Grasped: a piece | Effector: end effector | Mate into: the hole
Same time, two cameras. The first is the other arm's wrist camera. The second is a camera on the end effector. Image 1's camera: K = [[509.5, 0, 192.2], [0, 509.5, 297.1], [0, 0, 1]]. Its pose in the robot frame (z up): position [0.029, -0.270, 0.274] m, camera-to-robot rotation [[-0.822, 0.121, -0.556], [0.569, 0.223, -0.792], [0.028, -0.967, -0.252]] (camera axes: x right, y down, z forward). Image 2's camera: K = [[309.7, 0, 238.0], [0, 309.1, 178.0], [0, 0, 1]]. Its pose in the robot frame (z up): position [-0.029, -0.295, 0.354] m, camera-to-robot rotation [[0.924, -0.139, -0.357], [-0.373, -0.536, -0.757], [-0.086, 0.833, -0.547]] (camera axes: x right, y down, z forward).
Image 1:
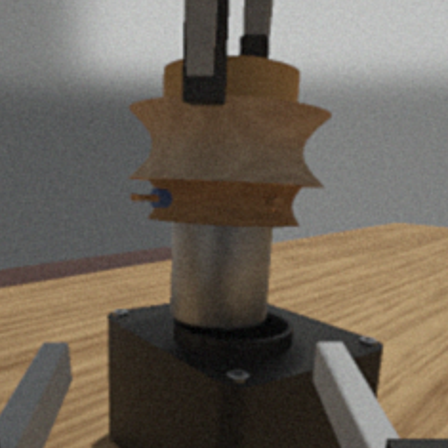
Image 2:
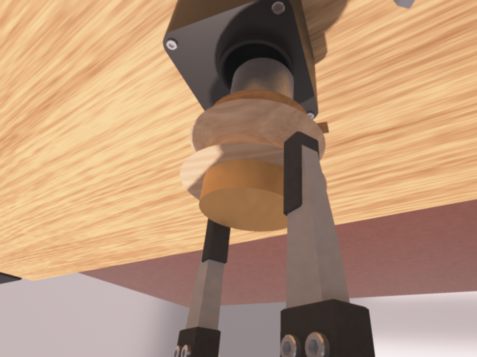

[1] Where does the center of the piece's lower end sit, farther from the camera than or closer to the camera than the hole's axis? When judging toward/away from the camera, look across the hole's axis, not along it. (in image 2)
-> Farther
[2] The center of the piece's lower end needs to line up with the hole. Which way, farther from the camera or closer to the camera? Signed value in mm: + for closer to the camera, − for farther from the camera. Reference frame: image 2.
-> 3.7
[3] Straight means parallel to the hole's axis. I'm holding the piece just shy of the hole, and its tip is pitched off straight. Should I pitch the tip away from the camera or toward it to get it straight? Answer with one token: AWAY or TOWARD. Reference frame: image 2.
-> AWAY
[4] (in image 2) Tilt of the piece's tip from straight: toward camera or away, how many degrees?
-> Toward, 3°
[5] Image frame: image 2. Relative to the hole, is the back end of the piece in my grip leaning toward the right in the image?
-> No
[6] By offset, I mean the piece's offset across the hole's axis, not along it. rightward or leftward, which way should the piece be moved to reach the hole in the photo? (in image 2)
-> leftward
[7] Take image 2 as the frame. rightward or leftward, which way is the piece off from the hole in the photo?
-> rightward
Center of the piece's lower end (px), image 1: (217, 316)
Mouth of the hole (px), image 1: (233, 322)
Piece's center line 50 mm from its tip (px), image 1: (227, 151)
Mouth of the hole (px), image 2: (255, 74)
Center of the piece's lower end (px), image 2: (263, 82)
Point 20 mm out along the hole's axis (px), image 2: (253, 102)
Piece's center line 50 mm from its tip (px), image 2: (254, 165)
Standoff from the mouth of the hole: 0.9 mm
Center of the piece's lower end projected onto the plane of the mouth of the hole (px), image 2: (263, 80)
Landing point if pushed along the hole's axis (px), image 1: (217, 319)
